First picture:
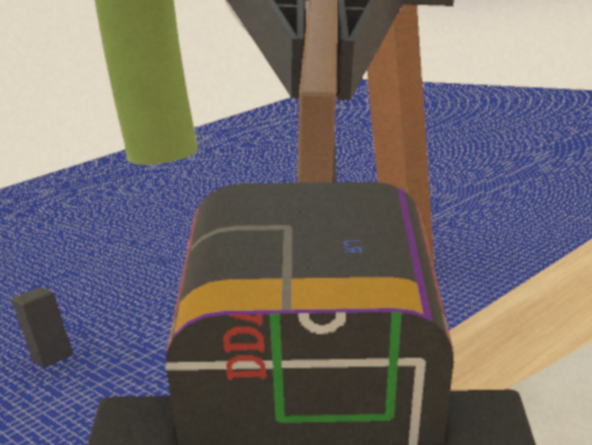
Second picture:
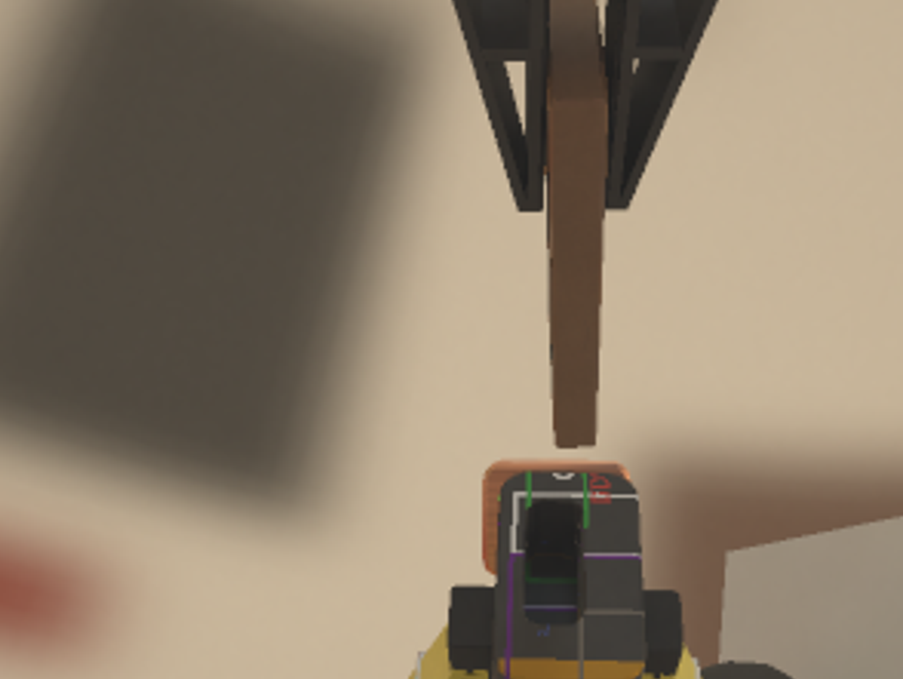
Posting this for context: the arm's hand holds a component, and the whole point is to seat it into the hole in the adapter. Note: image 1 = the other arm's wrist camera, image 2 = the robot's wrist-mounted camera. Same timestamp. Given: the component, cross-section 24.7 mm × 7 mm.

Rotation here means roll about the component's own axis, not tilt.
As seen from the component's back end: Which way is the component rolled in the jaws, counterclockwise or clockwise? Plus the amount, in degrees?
0.0 degrees
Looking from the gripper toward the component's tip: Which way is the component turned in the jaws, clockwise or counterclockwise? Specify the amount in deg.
0.0 degrees
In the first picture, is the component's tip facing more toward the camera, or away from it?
toward
